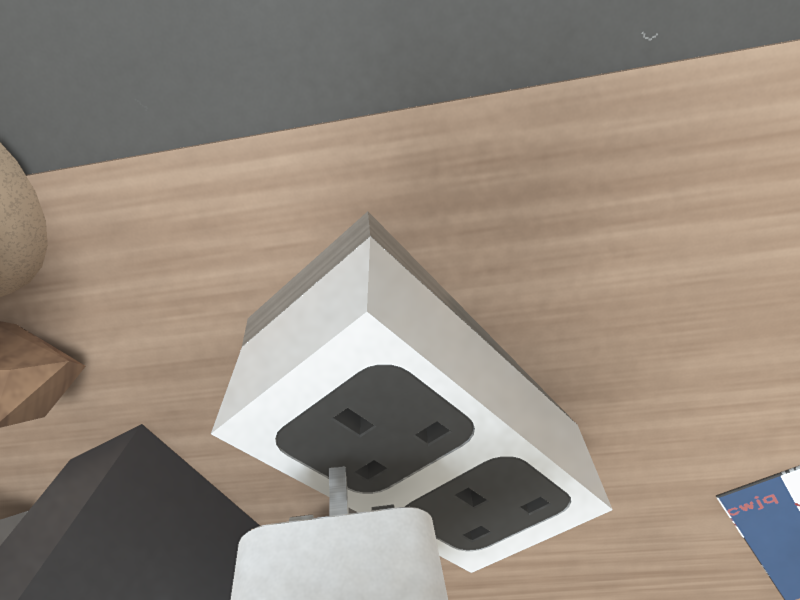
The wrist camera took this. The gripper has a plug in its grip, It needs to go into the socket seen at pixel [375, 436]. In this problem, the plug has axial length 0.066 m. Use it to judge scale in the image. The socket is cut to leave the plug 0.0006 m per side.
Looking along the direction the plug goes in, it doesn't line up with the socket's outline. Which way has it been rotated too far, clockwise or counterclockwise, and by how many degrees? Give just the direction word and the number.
clockwise 43

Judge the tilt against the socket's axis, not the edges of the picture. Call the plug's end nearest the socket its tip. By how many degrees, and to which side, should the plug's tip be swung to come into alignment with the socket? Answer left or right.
6 degrees, right

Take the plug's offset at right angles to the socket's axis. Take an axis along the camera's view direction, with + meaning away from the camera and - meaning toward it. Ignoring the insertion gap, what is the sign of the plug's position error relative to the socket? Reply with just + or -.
+

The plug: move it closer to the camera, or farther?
Closer

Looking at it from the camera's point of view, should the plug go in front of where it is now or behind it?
front

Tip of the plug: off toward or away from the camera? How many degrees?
Away, 2°

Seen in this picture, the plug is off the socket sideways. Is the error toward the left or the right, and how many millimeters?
Toward the left, 8 mm
